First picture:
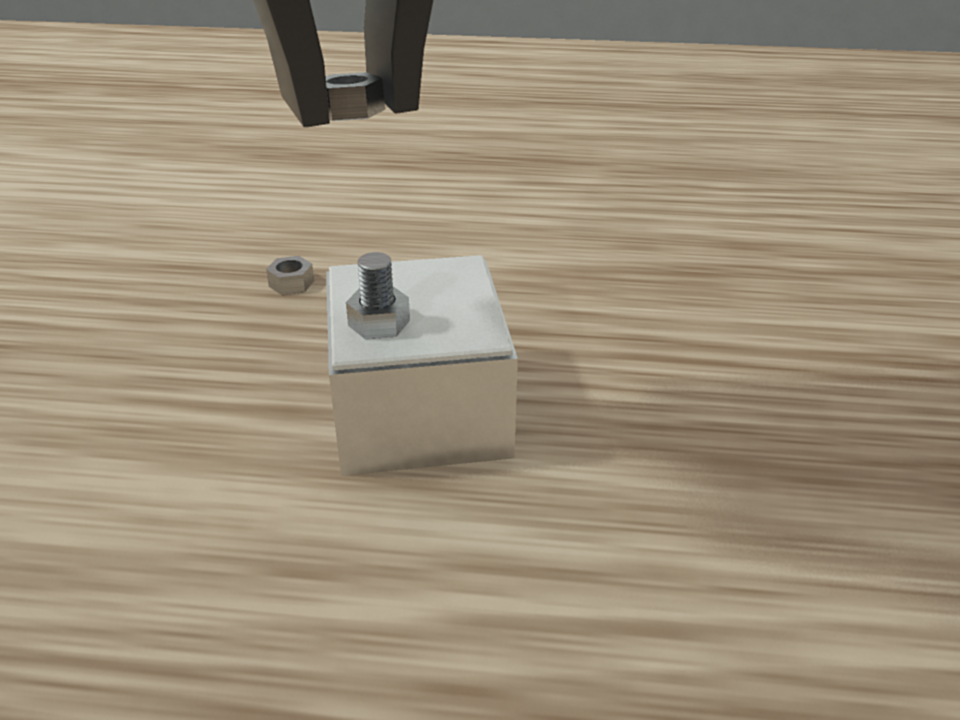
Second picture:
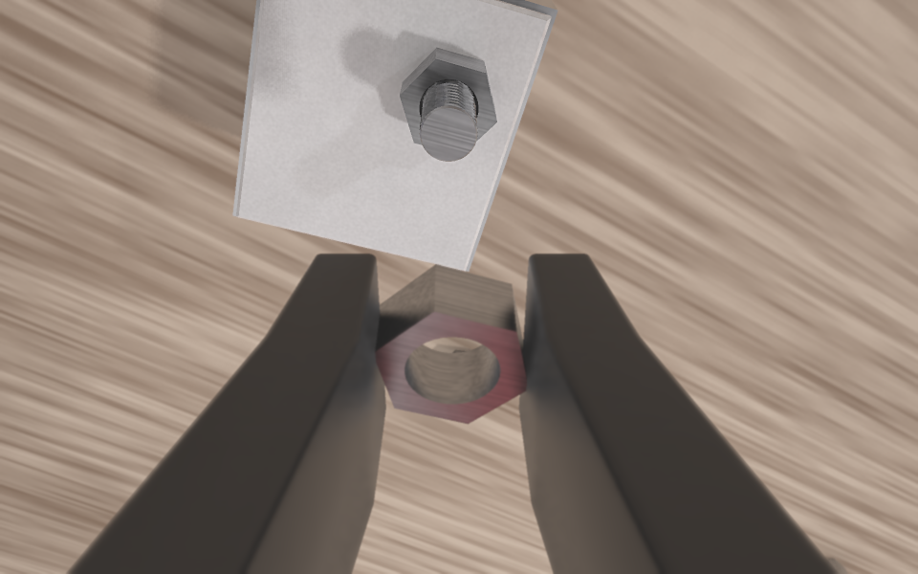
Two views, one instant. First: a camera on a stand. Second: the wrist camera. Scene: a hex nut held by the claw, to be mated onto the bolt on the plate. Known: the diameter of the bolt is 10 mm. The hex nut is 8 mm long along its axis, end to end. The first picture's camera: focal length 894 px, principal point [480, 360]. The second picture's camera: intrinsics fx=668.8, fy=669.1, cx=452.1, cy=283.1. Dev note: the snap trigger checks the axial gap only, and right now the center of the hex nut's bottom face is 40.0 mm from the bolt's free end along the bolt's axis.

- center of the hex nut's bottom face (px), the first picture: [351, 112]
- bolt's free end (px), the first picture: [374, 259]
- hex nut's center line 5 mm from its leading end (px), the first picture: [348, 93]
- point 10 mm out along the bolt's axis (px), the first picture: [371, 228]
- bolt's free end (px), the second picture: [448, 135]
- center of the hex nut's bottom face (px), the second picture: [452, 321]
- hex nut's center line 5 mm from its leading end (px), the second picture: [452, 350]
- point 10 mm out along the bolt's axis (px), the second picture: [448, 158]
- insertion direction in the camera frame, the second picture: [0.00, -0.54, 0.84]
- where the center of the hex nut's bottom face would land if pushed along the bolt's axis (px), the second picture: [452, 184]
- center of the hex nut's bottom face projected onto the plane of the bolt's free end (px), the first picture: [362, 246]

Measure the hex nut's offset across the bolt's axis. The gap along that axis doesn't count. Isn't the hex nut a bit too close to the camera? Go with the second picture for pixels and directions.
No

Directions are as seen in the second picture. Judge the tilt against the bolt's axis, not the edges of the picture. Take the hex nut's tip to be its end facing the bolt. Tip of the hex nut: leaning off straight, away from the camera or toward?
Toward

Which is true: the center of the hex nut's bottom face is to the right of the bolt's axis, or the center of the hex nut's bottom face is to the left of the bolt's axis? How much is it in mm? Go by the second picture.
right, 0.8 mm

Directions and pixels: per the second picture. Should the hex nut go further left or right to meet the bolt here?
left

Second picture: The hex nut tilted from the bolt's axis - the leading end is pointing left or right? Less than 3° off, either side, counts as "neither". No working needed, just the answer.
neither

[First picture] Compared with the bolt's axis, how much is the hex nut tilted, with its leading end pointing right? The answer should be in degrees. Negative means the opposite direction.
2
